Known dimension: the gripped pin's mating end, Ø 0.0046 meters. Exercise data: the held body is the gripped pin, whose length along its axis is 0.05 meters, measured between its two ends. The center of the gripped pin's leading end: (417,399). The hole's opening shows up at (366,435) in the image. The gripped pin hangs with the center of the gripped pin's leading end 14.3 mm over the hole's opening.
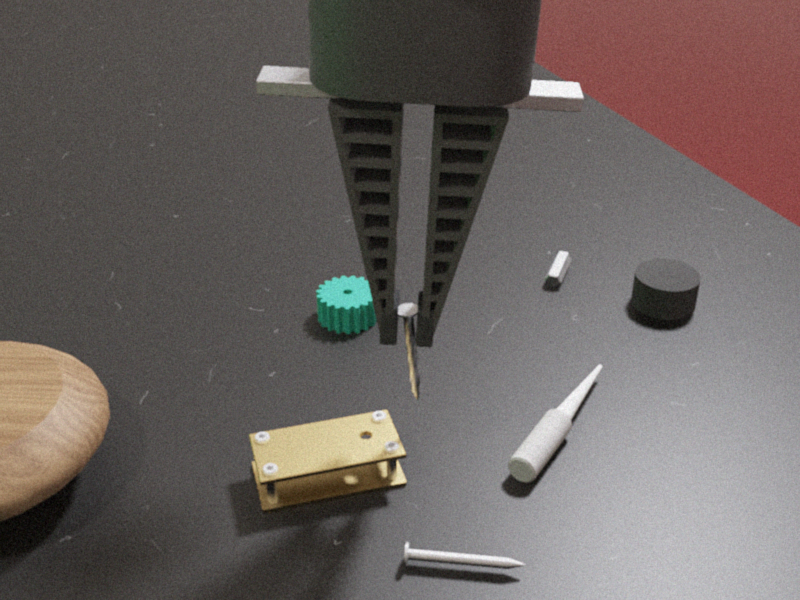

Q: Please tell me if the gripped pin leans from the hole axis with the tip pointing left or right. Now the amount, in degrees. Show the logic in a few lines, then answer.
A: Tip at (417,399)
50 mm back along its center line: (407,309)
If it were straight, that would be at (417,309)
The difference has a component of 10.4 px left
At about 2.27 px/mm, that's 10.4 / 2.27 = 4.6 mm
Its top leans asin(4.6 / 50) = 5° that way, so its tip points right
So: right, 5°

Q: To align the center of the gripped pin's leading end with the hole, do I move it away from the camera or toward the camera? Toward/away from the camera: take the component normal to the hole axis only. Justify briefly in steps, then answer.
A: Tip at (417,399), hole at (366,435)
Gap along the axis ≈ 14.3 mm
Pushed straight in, it lands at (417,423)
Its miss has a component of 11.1 px away from the camera
Scale that way ≈ 1.37 px/mm
Offset = 11.1 / 1.37 = 8.1 mm
So: toward
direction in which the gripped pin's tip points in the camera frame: [0.09, 0.84, 0.53]
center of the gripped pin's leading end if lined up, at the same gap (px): (365,411)
